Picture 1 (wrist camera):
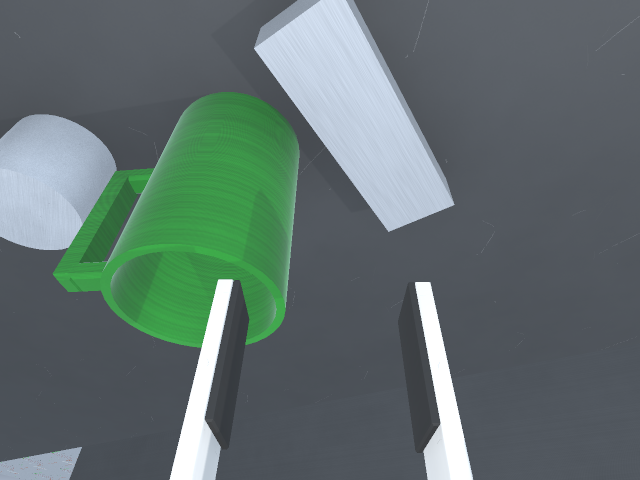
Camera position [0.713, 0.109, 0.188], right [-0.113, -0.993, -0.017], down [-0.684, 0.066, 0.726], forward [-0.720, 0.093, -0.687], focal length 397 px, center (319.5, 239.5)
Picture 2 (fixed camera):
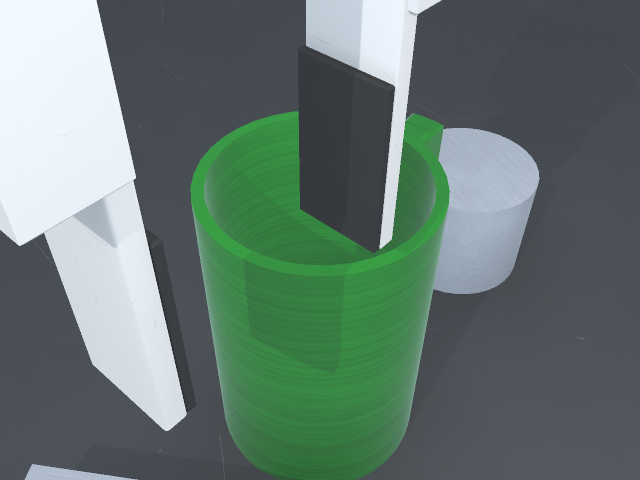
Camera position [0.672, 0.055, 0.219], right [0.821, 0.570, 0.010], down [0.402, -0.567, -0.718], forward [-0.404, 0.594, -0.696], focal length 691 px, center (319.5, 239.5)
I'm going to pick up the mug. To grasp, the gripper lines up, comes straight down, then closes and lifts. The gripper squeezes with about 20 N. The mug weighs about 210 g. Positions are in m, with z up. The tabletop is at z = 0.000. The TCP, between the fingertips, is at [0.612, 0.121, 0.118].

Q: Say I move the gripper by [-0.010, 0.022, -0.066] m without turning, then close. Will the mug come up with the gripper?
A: Yes.

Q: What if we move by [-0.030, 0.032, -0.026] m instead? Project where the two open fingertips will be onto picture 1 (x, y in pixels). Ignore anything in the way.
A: [196, 293] and [312, 294]

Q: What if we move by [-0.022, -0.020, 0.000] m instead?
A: [317, 334] and [458, 336]

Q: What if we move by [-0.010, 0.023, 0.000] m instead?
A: [183, 321] and [328, 323]

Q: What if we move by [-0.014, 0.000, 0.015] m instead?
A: [249, 366] and [406, 368]
